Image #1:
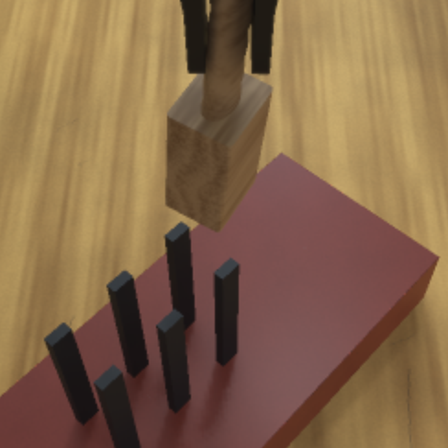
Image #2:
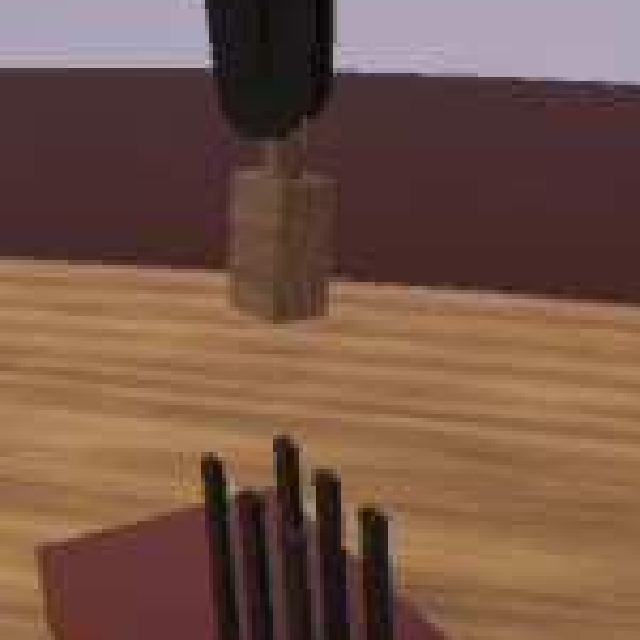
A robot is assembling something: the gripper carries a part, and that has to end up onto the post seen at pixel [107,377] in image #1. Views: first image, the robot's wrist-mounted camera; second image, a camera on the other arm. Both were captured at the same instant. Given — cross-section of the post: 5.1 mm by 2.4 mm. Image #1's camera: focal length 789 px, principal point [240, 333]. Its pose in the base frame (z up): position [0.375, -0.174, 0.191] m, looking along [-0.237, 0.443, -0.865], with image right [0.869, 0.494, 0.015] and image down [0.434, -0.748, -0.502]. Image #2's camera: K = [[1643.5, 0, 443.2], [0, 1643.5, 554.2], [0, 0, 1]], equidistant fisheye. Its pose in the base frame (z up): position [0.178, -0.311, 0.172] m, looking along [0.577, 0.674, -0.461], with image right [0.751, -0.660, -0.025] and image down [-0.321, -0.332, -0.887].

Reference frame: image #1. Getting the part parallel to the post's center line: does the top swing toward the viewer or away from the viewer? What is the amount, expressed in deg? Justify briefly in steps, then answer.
If it were straight, the part would be seen about 40° from end-on
It's seen about 36° from end-on
Its top leans 40 - 36 = 4° toward the viewer, so its bottom points away from the viewer
So: 4° away
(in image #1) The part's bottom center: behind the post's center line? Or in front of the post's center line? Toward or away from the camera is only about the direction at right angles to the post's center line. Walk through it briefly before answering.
Image #1: bottom at [210, 192], post at [107, 377]
Image #2: bottom at [276, 310], post at [372, 512]
Let g be the gap along the axis, d the offset away from image #1's camera, and s the offset to the right in image #1
s ≈ 23.0 mm
In image #1 it looks 26.1 mm out along the axis: 0.47 g + 0.87 d - 0.14 s = 26.1
In image #2 it looks 34.4 mm out along the axis: 0.9 g + 0.1 d + 0.43 s = 34.4
Solving: g = 25.0 mm, d = 20.2 mm
So: Behind
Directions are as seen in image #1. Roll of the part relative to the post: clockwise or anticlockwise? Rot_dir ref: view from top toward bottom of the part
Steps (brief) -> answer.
Across its bottom, its midline runs from [183, 177] to [238, 206]
Matched to the post, that would run from [187, 173] to [234, 211]
So it's rolled about 13° anticlockwise
So: Anticlockwise
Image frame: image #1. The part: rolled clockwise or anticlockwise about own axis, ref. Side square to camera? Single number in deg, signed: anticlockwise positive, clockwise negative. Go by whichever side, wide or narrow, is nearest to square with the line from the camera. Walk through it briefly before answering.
Across its bottom, its midline runs from [183, 177] to [238, 206]
Square to the camera, that would run from [179, 188] to [242, 195]
So it's rolled about 24° clockwise
So: -24
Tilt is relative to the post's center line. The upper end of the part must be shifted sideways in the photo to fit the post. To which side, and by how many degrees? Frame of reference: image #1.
Left, 4°
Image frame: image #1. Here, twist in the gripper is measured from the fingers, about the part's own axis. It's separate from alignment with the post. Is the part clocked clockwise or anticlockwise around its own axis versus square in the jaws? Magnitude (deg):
29° clockwise
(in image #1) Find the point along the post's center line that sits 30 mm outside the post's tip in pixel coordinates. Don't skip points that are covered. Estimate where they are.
[82, 289]
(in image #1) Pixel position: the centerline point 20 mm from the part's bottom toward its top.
[219, 114]
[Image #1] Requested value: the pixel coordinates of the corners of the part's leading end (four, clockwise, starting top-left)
[203, 151], [256, 179], [219, 234], [163, 205]
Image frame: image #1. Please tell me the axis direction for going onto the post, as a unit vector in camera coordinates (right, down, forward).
[-0.01, 0.50, 0.86]
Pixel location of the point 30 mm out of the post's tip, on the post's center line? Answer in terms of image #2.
[364, 333]
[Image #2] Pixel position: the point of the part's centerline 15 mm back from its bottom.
[280, 222]
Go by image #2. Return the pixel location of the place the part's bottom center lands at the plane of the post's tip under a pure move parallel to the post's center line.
[286, 448]
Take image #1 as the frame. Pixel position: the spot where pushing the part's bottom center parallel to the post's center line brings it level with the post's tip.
[213, 273]
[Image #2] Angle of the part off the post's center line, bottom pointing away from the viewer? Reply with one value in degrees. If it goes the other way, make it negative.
-3
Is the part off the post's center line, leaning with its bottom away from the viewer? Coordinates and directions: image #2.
No
